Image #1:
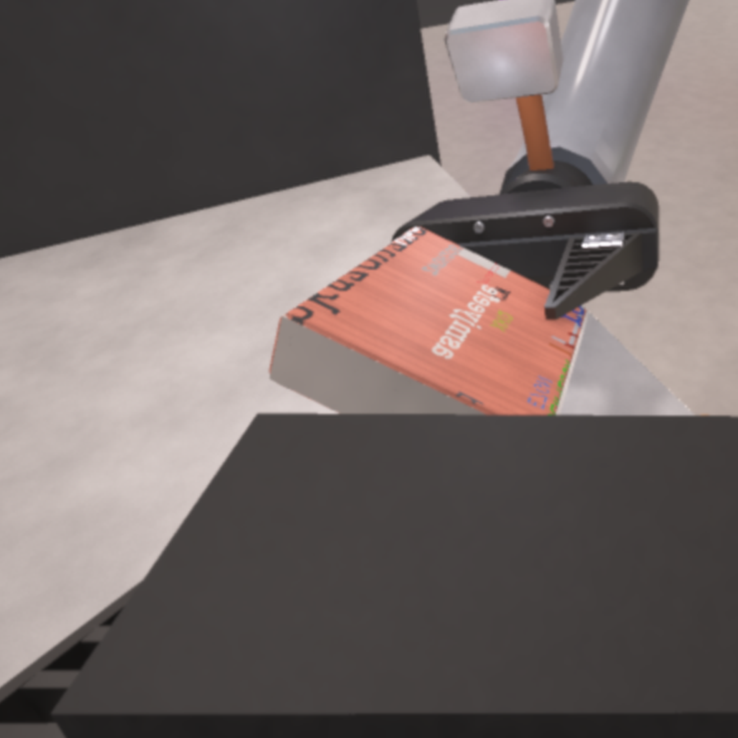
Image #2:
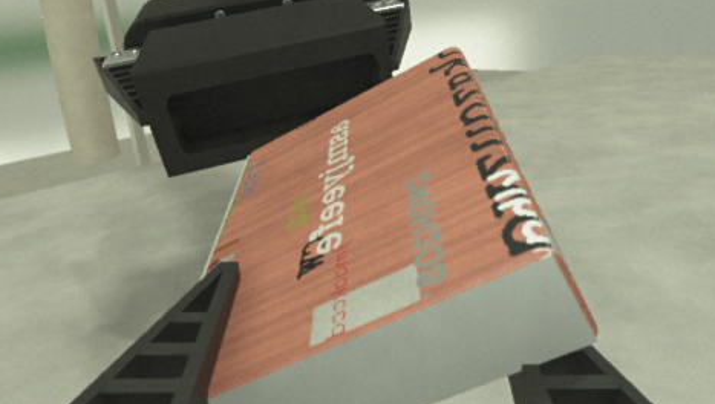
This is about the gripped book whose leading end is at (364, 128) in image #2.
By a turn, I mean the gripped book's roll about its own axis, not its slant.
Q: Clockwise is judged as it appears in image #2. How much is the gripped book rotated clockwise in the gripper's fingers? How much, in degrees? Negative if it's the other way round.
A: -30

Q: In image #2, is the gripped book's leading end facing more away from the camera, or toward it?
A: away
